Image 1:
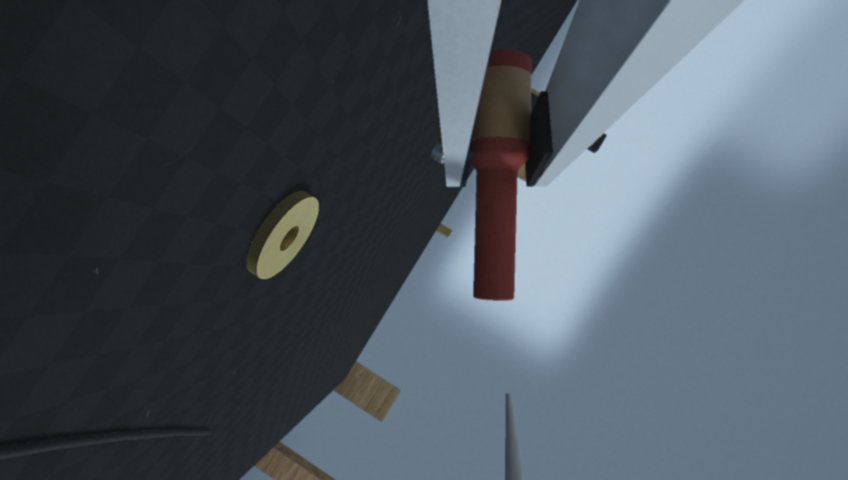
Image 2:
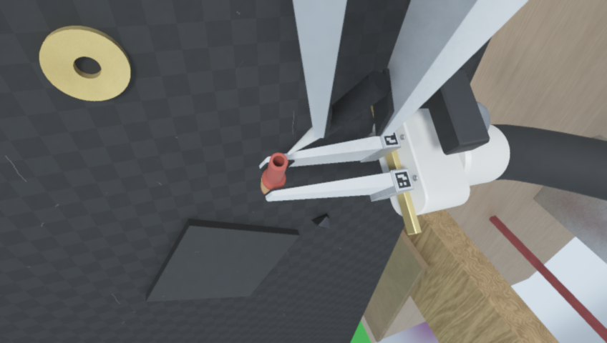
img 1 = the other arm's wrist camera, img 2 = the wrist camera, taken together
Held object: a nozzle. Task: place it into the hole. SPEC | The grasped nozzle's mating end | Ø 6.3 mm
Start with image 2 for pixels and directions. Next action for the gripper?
Swing the nozzle's rear end 17° left and 7° towards the camera, pivoting on its tip. Move the nozzle 3.8 mm left and 2.4 mm away from the camera. Then push it straight in.
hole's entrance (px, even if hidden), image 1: (493, 298)
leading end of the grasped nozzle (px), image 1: (508, 393)
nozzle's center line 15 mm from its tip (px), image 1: (512, 460)
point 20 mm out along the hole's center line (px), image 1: (491, 378)
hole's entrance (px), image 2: (278, 161)
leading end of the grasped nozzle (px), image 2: (288, 153)
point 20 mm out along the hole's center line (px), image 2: (282, 148)
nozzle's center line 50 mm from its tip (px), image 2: (346, 108)
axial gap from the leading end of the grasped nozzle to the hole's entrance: 23.1 mm
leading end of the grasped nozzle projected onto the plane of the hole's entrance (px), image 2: (284, 167)
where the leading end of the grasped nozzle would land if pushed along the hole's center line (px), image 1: (510, 300)
